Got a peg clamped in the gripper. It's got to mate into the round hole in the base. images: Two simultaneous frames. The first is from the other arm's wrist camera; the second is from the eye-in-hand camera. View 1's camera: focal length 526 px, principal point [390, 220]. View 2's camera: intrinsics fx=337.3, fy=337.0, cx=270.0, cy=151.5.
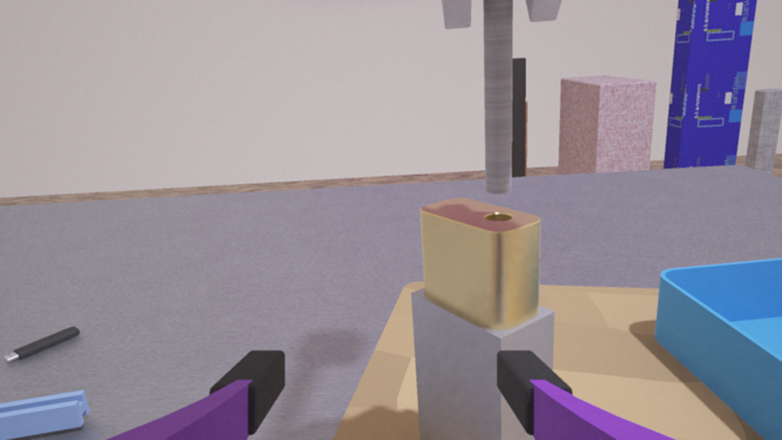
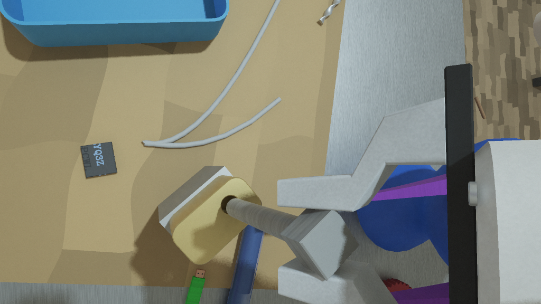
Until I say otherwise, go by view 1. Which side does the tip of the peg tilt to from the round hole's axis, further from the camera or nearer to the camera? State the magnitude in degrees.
6 degrees further
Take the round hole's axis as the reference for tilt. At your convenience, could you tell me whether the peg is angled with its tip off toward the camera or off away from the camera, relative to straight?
Away
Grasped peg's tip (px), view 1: [498, 189]
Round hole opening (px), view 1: [498, 216]
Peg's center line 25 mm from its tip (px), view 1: [498, 125]
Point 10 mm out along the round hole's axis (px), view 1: [498, 191]
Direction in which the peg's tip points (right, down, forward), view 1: [0.08, 0.92, 0.39]
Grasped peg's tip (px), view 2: [235, 207]
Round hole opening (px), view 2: [230, 205]
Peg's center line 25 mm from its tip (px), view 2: [253, 214]
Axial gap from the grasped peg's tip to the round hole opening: 10.8 mm
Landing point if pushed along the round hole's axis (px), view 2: [230, 205]
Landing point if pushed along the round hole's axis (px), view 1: [498, 216]
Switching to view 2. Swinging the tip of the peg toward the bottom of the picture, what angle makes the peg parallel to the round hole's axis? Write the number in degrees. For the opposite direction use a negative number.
0
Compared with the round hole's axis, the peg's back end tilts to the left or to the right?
Right
